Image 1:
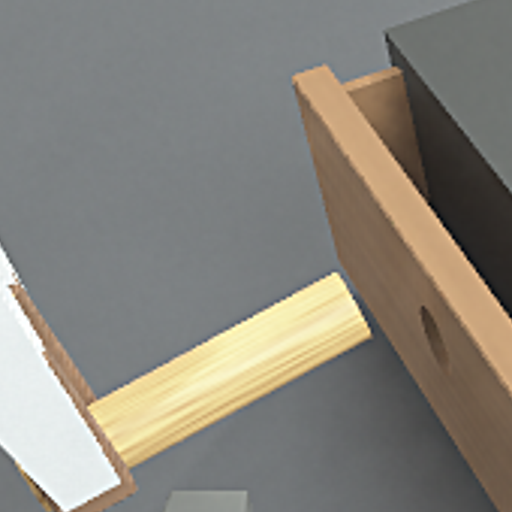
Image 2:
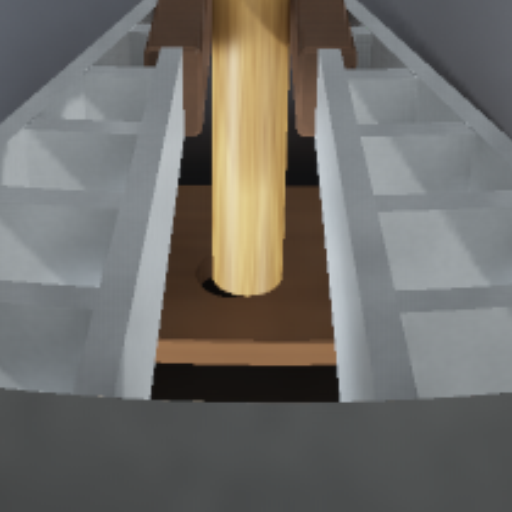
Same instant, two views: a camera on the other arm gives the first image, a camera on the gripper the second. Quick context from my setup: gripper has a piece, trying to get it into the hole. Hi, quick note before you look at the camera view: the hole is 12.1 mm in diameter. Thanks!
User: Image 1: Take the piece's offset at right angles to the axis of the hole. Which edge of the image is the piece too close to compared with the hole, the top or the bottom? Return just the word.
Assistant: top

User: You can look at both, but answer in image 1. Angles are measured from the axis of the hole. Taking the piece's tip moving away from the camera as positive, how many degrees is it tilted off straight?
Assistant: -6°

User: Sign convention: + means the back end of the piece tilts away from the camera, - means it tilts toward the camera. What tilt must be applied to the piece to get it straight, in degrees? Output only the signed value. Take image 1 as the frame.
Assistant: -6

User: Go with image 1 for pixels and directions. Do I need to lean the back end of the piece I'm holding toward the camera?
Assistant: Yes.

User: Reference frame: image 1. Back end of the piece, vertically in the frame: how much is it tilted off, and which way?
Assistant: 8°, down

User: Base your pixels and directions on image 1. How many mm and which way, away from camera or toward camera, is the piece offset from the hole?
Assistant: 3.6 mm toward the camera.

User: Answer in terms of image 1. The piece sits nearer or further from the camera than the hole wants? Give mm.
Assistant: Nearer, 3.6 mm.
